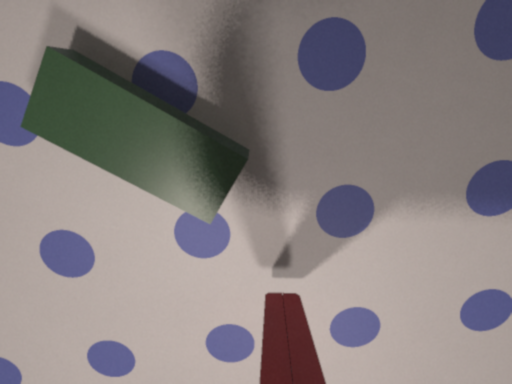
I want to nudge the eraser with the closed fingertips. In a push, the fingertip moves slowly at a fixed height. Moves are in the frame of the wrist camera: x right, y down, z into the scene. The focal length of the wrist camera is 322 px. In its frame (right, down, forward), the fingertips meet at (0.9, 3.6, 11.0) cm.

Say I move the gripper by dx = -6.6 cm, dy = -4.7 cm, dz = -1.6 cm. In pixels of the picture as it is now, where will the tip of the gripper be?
(59, 153)

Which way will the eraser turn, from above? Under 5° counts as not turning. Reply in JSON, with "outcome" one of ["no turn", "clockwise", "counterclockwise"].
{"outcome": "no turn"}

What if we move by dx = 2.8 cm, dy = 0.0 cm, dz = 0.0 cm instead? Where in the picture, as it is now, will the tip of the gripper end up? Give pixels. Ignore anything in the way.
(362, 296)
